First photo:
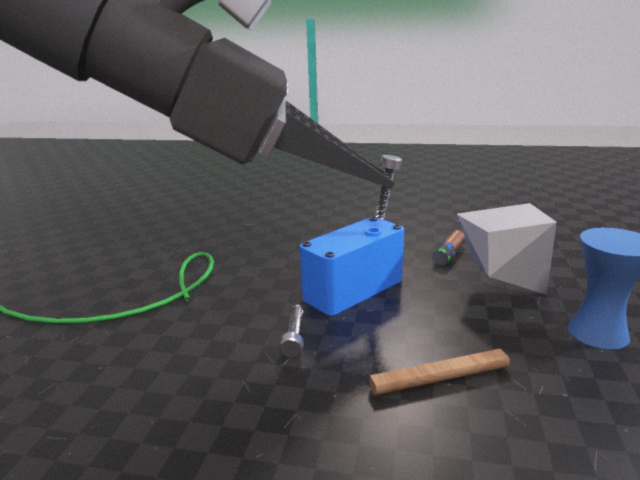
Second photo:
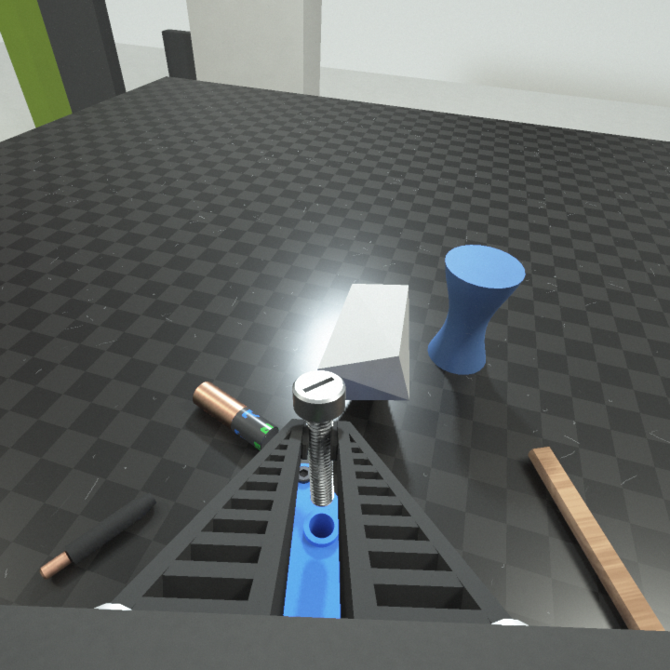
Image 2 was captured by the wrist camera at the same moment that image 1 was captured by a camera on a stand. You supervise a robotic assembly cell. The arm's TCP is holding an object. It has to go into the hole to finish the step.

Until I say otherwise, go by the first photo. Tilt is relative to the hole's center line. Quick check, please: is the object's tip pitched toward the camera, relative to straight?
Yes
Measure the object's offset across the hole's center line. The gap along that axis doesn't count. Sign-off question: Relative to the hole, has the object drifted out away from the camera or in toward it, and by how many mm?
Out away from the camera, 1.2 mm
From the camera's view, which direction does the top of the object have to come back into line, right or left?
Left
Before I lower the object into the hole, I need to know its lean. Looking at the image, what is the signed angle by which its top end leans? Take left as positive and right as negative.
-10.6°
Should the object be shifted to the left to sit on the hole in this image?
Yes
